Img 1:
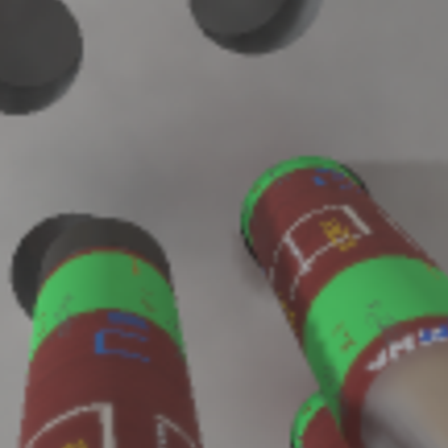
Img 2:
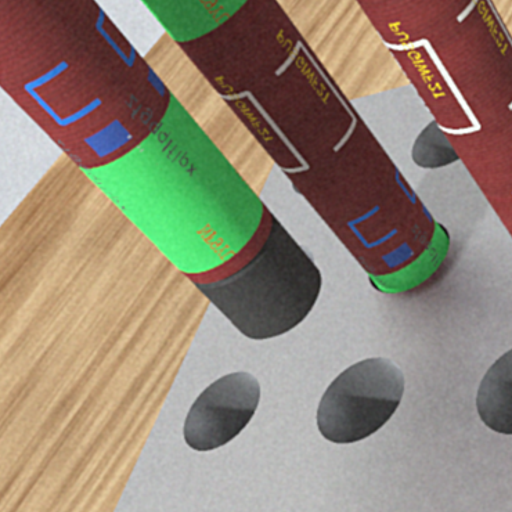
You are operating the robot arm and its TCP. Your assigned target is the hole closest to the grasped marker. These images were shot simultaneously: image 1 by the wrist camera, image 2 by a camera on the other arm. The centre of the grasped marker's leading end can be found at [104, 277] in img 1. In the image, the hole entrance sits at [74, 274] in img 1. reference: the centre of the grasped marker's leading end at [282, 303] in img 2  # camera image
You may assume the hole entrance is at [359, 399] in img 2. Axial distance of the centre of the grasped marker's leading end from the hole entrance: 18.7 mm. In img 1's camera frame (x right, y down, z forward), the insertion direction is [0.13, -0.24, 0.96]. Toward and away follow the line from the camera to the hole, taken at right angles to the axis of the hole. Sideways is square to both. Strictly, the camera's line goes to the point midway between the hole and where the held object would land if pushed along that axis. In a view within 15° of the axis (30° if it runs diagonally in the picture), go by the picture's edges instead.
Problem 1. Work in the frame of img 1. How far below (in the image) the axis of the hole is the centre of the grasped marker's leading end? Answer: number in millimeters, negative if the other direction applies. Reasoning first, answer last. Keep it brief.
Leading end at [104, 277], hole at [74, 274]
Gap along the axis ≈ 18.7 mm
Pushed straight in, it lands at [103, 242]
Its miss has a component of 32.6 px up in the image
Scale that way ≈ 7.99 px/mm
Offset = 32.6 / 7.99 = 4.1 mm
=> -4.1
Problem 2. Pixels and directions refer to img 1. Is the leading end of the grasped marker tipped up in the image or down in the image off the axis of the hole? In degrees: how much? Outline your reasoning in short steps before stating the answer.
Leading end at [104, 277]
30 mm back along its center line: [107, 366]
If it were straight, that would be at [107, 353]
The difference has a component of 12.9 px down in the image
At about 10.55 px/mm, that's 12.9 / 10.55 = 1.2 mm
Its back end leans asin(1.2 / 30) = 2° that way, so its leading end points up in the image
=> up, 2 degrees
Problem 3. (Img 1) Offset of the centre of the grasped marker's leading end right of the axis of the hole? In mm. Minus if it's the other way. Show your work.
Leading end at [104, 277], hole at [74, 274]
Gap along the axis ≈ 18.7 mm
Pushed straight in, it lands at [103, 242]
Its miss has a component of 28.6 px right
Scale that way ≈ 8.33 px/mm
Offset = 28.6 / 8.33 = 3.4 mm
=> 3.4
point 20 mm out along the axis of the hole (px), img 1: [71, 315]
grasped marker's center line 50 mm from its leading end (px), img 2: [31, 25]
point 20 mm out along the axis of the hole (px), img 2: [283, 320]
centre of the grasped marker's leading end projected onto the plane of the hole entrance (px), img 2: [352, 376]
